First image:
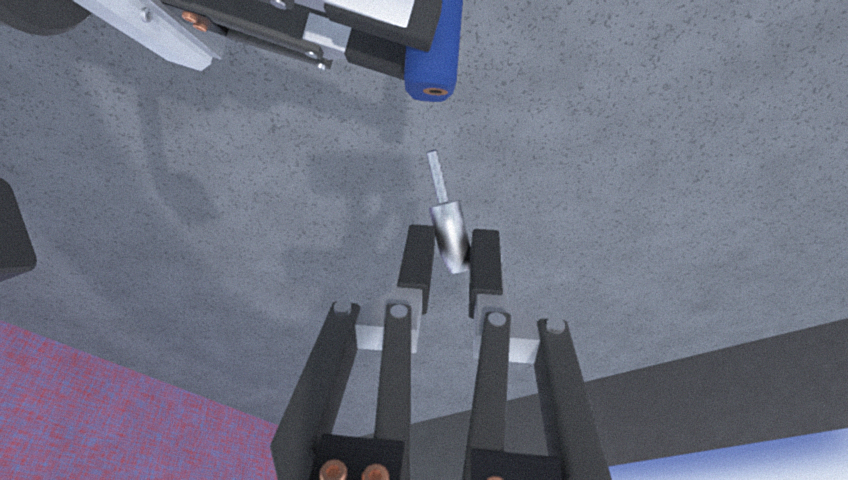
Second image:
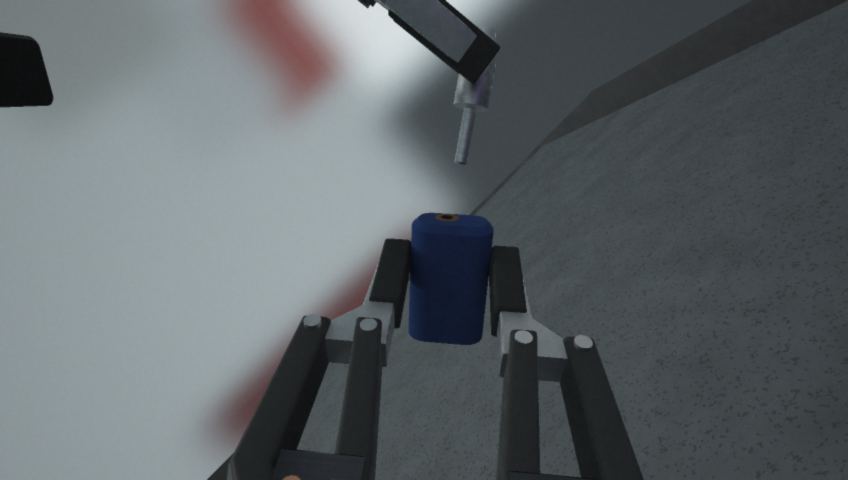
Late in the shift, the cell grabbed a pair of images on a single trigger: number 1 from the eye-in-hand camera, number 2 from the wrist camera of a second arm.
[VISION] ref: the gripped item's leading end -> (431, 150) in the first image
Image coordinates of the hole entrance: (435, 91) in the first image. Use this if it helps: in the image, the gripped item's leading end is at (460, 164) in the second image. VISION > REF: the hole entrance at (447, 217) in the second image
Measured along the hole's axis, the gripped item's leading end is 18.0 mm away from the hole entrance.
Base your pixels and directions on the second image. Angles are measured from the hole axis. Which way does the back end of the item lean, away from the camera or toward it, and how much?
Away from the camera, 18 degrees.

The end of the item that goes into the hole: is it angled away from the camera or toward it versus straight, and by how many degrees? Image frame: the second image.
Toward the camera, 18°

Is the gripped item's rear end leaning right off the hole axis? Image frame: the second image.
yes

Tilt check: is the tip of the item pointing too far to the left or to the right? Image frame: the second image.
left

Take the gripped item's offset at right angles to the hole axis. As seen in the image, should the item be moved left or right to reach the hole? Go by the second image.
Left

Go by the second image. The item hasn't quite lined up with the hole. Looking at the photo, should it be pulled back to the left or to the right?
It should be pulled back to the left.
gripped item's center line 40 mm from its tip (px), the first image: (458, 265)
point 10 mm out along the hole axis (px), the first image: (433, 123)
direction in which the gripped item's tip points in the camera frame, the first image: [-0.24, -0.95, -0.18]
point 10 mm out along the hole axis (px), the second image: (448, 188)
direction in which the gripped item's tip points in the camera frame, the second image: [-0.17, 0.98, 0.10]
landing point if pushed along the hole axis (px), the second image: (456, 217)
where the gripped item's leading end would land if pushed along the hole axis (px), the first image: (435, 94)
